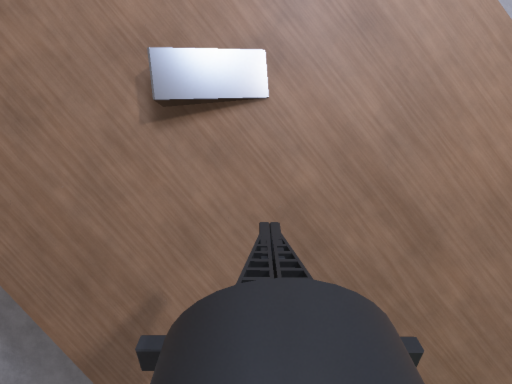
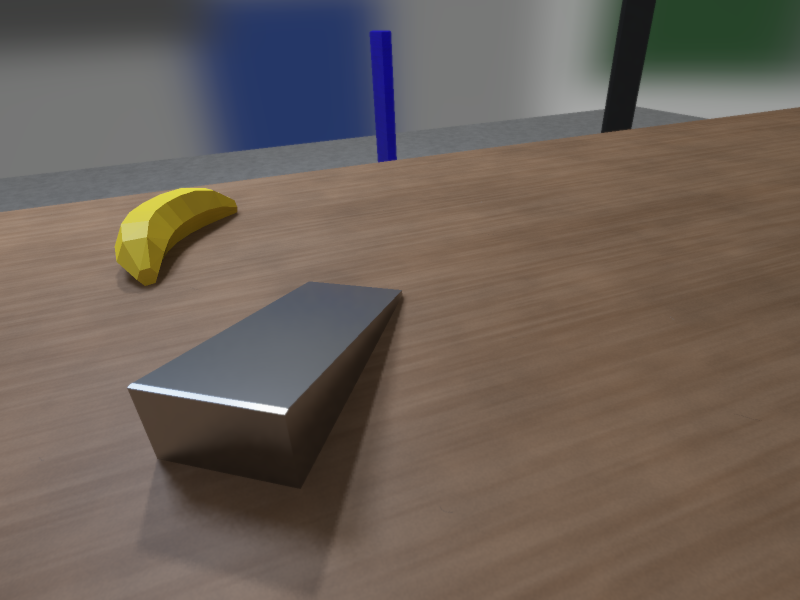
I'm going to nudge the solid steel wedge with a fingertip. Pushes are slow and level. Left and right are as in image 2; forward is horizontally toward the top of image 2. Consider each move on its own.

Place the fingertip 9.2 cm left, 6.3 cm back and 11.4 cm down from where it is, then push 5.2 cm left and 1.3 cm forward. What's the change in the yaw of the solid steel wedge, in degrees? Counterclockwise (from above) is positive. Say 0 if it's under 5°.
-12

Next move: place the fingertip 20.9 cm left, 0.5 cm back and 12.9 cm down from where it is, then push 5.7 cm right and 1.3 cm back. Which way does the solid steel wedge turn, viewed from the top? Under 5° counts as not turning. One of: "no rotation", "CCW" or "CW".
no rotation

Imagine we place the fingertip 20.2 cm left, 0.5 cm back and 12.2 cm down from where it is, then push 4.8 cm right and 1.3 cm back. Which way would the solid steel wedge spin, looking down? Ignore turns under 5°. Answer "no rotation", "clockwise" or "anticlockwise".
no rotation

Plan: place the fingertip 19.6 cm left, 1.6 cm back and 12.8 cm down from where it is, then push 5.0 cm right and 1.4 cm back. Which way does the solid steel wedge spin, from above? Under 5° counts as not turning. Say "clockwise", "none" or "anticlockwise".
anticlockwise

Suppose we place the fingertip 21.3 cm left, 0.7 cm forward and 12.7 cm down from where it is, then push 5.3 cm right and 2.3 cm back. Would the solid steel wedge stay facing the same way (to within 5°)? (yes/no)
yes
